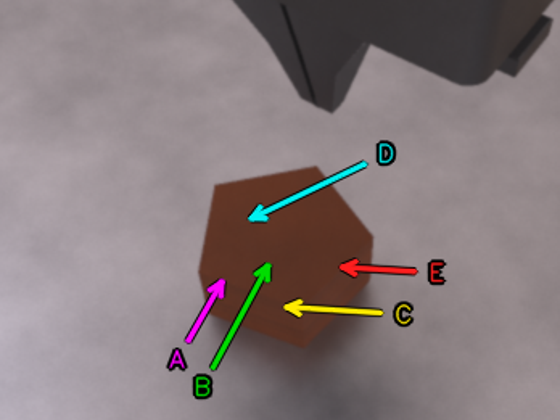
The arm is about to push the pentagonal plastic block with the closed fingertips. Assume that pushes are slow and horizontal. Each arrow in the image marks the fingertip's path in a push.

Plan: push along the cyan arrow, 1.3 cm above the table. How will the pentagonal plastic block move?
It slides, and turns counterclockwise by about 35° (seen from above).
